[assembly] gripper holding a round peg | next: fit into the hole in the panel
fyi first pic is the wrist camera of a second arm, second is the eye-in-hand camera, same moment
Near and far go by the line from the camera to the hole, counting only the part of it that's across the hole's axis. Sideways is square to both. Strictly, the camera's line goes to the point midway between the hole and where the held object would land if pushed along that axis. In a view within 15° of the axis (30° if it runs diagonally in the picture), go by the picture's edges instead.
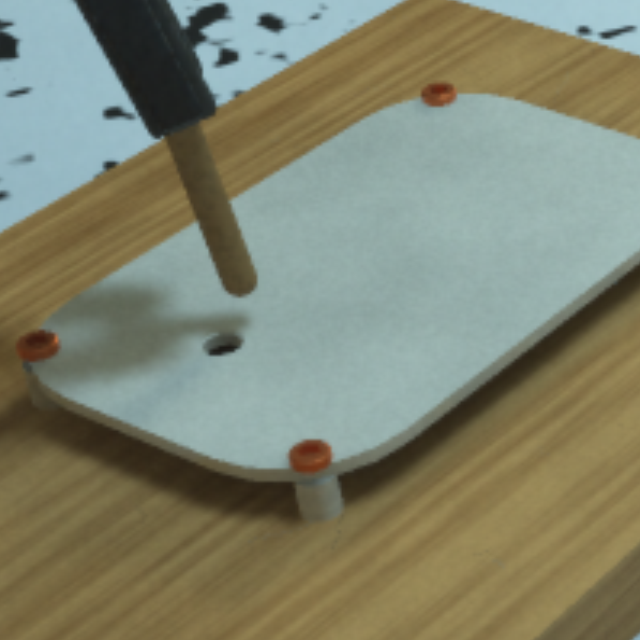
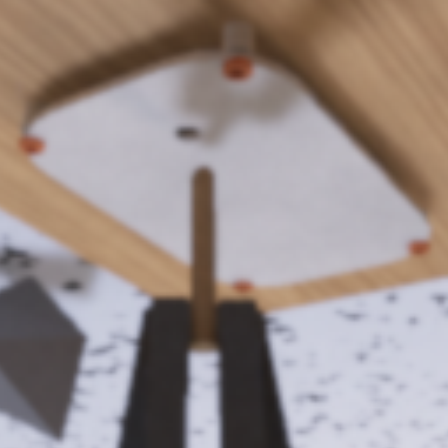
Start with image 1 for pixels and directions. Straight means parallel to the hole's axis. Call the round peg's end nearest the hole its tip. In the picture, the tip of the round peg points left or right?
right
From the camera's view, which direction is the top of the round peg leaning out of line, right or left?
Left
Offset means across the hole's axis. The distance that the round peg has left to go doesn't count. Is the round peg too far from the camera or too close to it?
Too far from the camera, by 3 mm.
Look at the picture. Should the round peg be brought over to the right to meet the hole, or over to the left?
left
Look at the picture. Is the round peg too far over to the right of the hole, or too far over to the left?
right
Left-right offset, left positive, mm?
-4 mm
